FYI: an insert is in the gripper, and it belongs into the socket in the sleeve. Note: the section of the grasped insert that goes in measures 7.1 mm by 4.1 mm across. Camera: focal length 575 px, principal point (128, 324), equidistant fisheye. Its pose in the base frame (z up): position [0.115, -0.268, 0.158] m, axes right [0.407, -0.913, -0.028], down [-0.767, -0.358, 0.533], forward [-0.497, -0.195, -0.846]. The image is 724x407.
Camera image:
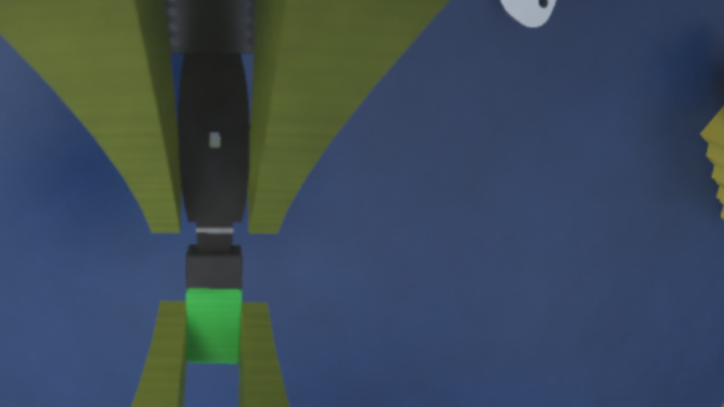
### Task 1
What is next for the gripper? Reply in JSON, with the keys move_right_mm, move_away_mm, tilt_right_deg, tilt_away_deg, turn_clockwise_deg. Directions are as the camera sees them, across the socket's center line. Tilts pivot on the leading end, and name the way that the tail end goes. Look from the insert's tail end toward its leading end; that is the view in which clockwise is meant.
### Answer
{"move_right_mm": 0.0, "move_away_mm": 0.2, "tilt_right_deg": 0, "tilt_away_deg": 0, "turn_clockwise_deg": 1}
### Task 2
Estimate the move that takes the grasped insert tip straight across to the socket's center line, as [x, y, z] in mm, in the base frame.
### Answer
[0.0, 0.0, -0.2]
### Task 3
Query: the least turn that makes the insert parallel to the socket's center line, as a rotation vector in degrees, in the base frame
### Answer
[0, 0, 0]
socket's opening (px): (214, 249)
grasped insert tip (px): (214, 248)
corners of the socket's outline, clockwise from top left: (195, 246), (233, 246), (234, 253), (194, 253)
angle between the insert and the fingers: 47.4°
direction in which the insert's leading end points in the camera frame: [0.05, 0.91, 0.42]
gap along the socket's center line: 0 mm
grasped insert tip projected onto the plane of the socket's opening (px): (214, 249)
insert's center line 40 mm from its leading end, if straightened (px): (211, 42)
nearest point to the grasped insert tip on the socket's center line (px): (214, 247)
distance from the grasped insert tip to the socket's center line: 0 mm
